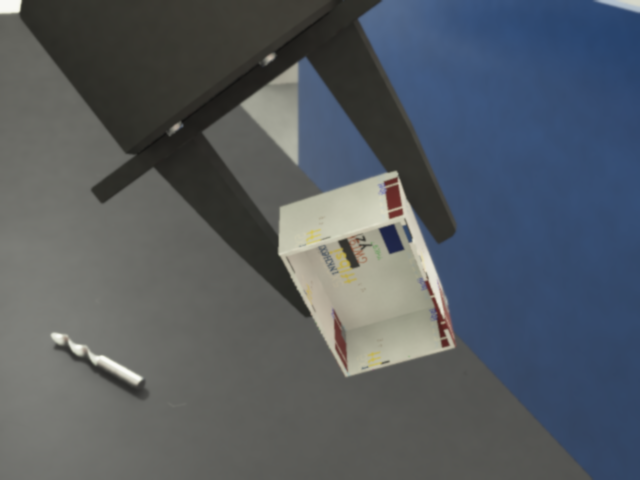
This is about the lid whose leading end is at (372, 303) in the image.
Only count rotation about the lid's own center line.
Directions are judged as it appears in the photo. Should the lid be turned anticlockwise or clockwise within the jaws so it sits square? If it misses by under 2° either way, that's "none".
Anticlockwise
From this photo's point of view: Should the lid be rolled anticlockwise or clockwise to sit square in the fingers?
Anticlockwise
